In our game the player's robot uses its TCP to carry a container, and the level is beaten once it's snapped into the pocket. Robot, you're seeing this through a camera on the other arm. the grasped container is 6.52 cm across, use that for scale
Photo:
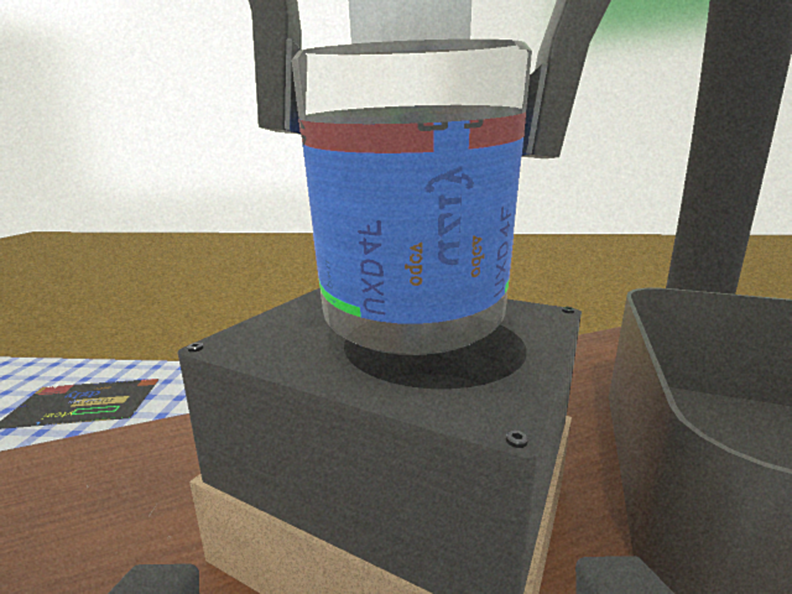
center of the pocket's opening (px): (433, 342)
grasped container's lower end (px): (413, 306)
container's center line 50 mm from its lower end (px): (411, 165)
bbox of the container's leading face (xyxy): [329, 272, 499, 354]
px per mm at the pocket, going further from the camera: 1.1
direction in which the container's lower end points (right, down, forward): [0.03, 0.88, 0.46]
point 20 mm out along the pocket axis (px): (435, 292)
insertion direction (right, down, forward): [0.01, 0.94, 0.33]
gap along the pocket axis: 16 mm
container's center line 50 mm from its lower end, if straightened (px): (414, 162)
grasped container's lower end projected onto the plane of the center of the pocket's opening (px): (413, 345)
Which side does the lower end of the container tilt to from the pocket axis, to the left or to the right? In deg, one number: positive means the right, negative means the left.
1
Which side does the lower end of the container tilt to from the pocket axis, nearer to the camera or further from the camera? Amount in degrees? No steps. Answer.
further, 9°
